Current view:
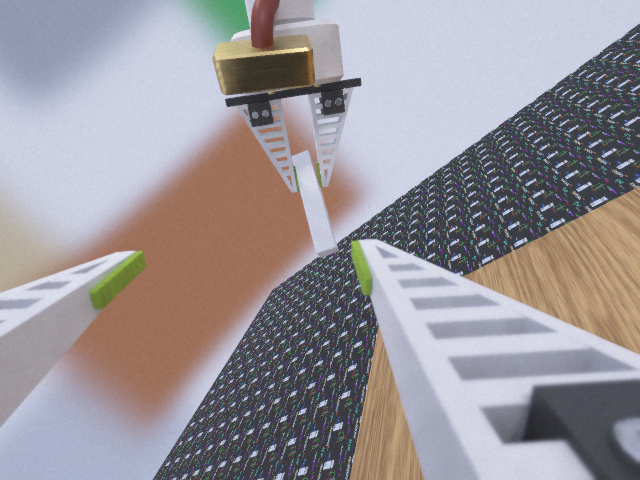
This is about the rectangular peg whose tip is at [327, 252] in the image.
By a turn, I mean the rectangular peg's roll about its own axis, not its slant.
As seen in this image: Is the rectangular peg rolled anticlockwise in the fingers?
Yes
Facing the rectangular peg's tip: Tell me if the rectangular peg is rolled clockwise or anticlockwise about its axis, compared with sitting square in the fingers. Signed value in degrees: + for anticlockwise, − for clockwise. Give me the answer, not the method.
15.3
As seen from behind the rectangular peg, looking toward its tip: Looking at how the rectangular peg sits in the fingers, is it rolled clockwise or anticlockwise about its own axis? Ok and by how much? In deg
15.3° clockwise
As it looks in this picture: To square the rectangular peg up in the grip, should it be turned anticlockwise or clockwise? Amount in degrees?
15.3° clockwise
